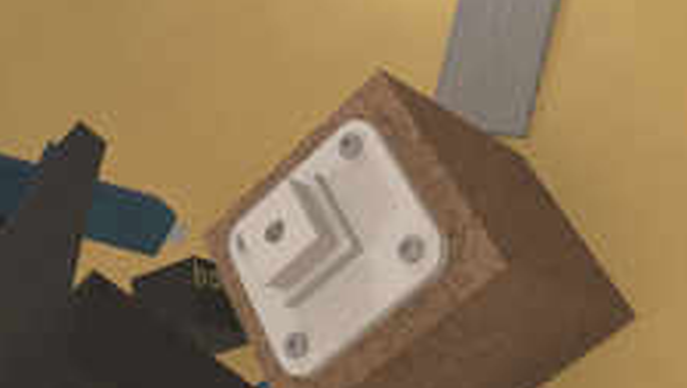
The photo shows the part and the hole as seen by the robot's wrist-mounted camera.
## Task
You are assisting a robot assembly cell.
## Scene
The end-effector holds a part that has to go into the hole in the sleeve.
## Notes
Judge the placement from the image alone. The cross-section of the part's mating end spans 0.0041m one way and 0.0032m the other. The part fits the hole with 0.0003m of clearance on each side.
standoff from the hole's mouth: 1.60 cm
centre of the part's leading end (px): [179, 233]
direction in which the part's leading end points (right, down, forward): [0.62, 0.22, 0.75]
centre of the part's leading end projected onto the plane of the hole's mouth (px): [240, 250]
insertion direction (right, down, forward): [0.59, 0.23, 0.77]

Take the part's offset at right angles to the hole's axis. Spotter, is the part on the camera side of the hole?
No

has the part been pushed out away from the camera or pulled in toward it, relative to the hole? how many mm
pushed out away from the camera, 6.4 mm

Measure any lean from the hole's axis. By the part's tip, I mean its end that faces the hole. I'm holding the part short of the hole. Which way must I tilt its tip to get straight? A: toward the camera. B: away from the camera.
B

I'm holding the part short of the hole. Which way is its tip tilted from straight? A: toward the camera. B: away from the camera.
A
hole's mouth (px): [274, 230]
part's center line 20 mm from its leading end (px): [87, 207]

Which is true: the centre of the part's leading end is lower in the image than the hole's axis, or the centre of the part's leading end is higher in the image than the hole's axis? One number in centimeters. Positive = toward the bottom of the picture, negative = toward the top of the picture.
0.53

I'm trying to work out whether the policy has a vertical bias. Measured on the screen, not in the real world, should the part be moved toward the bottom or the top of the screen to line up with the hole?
Top

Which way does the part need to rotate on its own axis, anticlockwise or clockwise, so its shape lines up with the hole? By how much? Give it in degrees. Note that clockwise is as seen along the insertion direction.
Can't tell exactly from this view: somewhere between 31.0° clockwise and 11.0° anticlockwise. A closer look or another angle would help.
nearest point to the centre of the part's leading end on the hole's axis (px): [214, 211]
